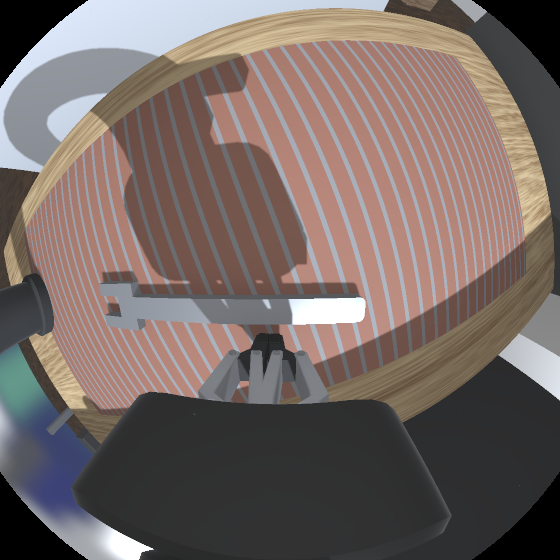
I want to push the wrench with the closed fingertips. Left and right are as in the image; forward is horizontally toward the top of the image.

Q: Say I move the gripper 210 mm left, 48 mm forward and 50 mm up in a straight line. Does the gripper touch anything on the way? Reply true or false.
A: false
